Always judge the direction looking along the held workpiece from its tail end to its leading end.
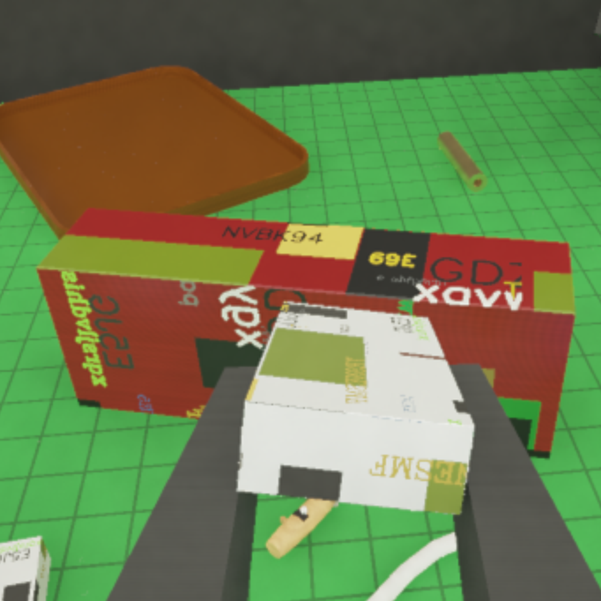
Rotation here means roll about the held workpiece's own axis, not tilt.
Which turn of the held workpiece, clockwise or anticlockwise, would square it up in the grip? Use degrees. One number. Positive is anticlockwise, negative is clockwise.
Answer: 7
